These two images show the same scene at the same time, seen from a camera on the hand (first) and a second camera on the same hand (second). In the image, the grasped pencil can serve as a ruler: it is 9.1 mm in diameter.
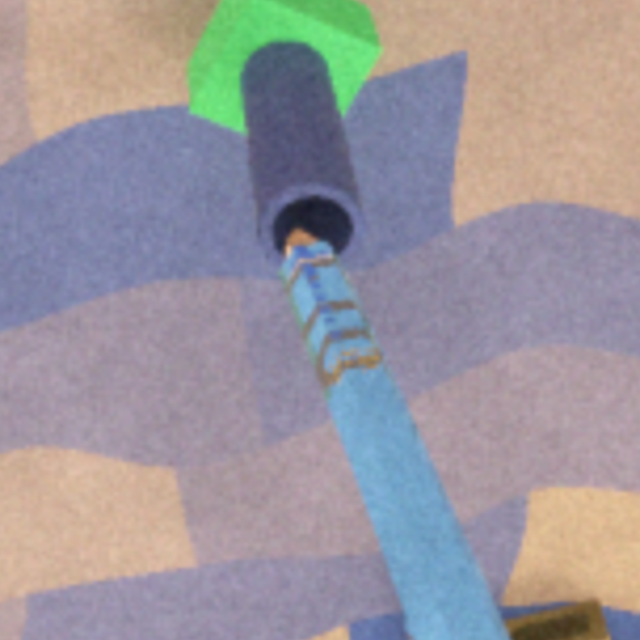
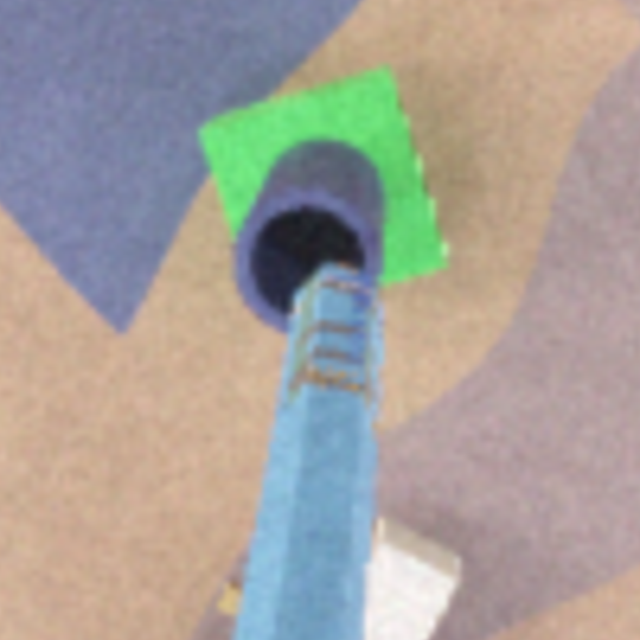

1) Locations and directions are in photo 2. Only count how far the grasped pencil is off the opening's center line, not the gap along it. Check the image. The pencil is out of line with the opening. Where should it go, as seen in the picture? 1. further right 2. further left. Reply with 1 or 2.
2
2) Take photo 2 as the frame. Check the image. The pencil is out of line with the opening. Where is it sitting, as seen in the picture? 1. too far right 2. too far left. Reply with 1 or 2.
1
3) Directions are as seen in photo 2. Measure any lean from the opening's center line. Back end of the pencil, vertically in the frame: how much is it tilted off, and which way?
8.2°, down
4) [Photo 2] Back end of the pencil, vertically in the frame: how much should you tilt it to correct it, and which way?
8.2°, up
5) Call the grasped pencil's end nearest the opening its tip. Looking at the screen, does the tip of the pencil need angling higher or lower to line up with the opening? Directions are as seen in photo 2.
Lower
